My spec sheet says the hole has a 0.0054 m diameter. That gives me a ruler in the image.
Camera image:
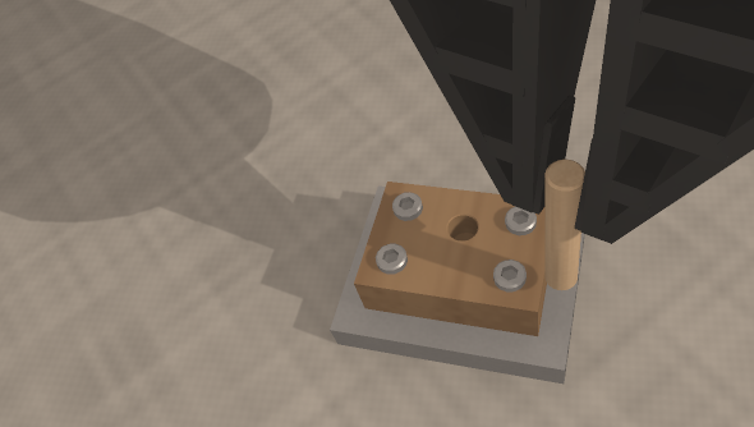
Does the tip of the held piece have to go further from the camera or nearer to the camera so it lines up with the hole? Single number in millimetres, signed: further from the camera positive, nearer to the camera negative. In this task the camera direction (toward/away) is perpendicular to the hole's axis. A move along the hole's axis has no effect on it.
13.5

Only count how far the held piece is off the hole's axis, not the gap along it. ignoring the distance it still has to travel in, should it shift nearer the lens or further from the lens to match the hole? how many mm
further from the lens, 13.5 mm
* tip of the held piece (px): [561, 277]
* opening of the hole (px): [462, 227]
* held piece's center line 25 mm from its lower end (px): [564, 184]
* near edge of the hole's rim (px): [463, 240]
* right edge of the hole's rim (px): [477, 226]
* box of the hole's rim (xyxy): [447, 214, 477, 240]
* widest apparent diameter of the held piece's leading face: 33 px
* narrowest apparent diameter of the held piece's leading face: 28 px
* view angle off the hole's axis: 34°
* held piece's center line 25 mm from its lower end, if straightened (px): [564, 184]
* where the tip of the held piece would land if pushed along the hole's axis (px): [560, 288]
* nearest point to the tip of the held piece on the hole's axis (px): [460, 214]
